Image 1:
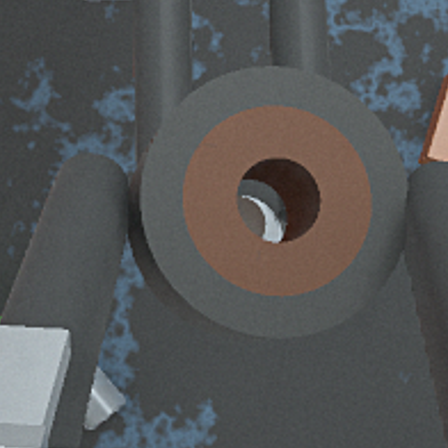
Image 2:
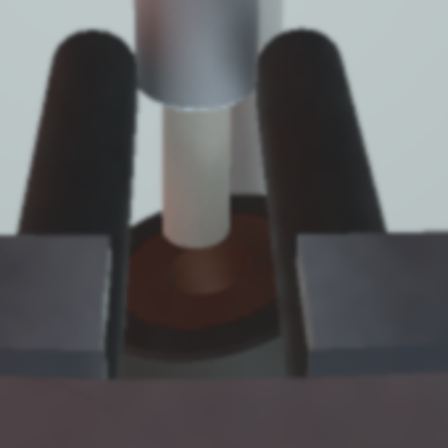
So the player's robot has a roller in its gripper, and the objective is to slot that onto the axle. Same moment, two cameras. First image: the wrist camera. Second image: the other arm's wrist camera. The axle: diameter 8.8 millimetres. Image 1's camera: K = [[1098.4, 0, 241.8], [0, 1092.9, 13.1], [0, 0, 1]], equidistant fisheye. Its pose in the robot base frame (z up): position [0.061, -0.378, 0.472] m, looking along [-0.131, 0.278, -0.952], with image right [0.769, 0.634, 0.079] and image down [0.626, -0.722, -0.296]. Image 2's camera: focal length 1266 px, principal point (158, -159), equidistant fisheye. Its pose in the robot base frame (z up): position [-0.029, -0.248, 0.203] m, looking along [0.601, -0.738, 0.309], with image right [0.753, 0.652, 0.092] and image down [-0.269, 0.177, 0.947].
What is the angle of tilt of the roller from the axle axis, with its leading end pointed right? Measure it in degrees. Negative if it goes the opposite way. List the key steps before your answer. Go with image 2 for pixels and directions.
Leading end at (208, 267)
10 mm back along its center line: (223, 322)
If it were straight, that would be at (208, 323)
The difference has a component of 15.1 px right
At about 7.15 px/mm, that's 15.1 / 7.15 = 2.1 mm
Its back end leans asin(2.1 / 10) = 12° that way, so its leading end points left
So: -12

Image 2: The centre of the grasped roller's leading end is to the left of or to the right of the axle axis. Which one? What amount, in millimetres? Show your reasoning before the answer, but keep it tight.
Leading end at (208, 267), axle at (195, 228)
Gap along the axis ≈ 6.5 mm
Pushed straight on, it lands at (209, 229)
Its miss has a component of 13.8 px right
Scale that way ≈ 7.5 px/mm
Offset = 13.8 / 7.5 = 1.8 mm
So: 1.8 mm right
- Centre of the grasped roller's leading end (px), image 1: (249, 217)
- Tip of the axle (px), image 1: (237, 223)
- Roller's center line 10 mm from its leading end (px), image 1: (264, 208)
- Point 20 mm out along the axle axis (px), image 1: (236, 206)
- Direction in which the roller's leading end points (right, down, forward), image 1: [-0.21, 0.31, 0.93]
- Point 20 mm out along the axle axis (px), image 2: (194, 341)
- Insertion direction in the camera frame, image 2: [-0.01, -0.95, -0.30]
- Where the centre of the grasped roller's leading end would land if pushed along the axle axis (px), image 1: (249, 222)
